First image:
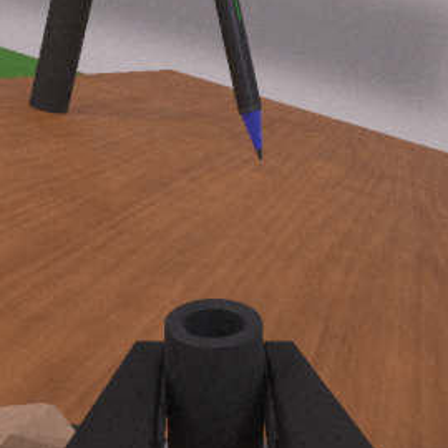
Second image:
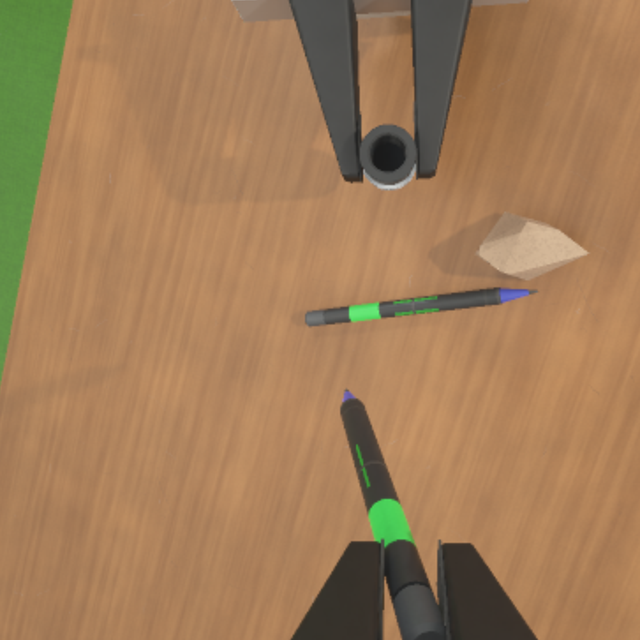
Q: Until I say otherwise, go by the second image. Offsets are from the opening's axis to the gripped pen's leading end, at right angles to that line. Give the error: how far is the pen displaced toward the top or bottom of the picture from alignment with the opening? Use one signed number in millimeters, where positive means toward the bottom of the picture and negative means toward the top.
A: +83.7 mm
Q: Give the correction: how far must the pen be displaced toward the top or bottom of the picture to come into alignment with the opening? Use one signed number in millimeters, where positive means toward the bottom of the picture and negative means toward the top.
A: -83.7 mm
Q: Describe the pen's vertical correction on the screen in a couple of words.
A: Move it up
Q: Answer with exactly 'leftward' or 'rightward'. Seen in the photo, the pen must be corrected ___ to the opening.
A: rightward
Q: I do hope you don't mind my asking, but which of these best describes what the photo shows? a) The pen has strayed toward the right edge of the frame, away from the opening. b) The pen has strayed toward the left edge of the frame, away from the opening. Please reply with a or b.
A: b
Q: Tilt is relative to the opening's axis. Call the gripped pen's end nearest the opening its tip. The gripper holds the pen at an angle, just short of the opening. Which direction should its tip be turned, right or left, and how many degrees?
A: Right, 11 degrees
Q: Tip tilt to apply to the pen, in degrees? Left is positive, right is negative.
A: -11°
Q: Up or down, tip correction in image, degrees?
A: Down 6°
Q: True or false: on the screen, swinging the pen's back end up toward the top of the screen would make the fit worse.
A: False
